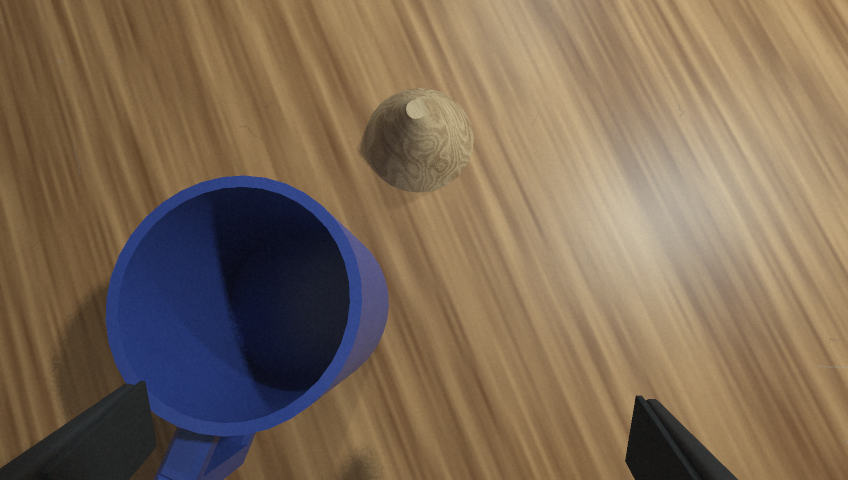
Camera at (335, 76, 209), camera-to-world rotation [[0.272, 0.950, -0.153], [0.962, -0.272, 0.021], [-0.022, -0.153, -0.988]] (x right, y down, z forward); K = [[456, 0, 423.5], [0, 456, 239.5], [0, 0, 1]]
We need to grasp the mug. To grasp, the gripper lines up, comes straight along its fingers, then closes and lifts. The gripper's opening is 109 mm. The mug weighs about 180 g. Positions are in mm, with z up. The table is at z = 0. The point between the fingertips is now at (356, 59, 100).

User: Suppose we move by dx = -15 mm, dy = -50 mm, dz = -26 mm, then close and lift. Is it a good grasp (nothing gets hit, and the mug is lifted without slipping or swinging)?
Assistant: No.
